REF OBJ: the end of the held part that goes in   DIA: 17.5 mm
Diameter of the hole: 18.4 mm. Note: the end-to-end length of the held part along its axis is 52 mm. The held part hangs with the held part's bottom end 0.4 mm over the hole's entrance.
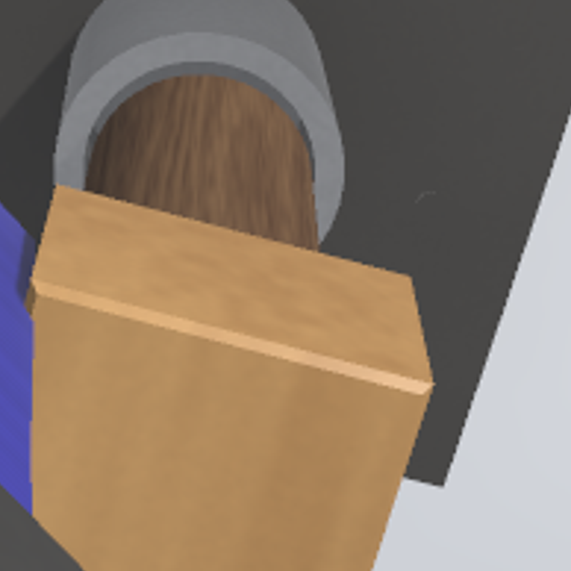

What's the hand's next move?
It's lined up and straight, so push it straight in.
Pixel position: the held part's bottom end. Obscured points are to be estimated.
[200, 171]
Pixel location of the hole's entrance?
[198, 171]
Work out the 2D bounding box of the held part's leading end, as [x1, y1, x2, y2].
[116, 91, 284, 250]
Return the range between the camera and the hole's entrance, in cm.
14.9 cm
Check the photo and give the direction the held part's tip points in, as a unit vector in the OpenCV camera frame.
[0.09, -0.26, 0.96]
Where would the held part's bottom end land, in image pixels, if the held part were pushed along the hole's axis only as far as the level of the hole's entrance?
[200, 170]
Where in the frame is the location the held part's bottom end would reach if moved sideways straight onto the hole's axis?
[198, 173]
